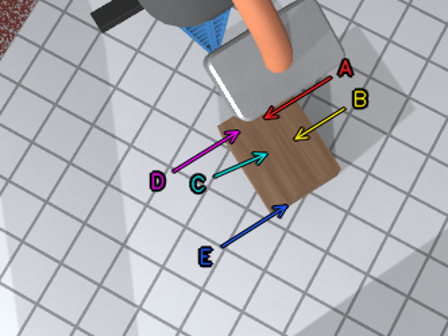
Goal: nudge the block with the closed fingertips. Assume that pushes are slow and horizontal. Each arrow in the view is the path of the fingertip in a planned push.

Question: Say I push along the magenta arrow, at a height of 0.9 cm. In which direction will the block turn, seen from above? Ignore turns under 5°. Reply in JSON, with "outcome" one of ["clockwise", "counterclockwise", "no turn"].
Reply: {"outcome": "clockwise"}
